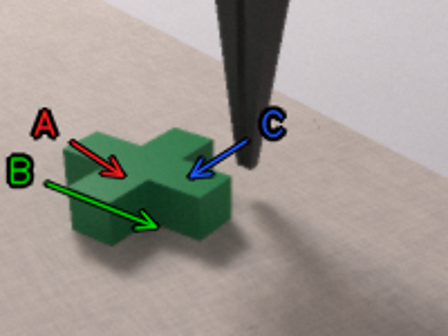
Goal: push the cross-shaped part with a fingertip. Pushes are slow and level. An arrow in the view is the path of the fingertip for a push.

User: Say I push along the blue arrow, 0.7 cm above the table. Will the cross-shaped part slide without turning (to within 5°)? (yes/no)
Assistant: no

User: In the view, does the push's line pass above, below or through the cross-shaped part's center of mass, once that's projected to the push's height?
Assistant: Below it

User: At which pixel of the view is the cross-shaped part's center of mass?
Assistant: (145, 182)

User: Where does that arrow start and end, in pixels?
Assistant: From (246, 140) to (191, 176)
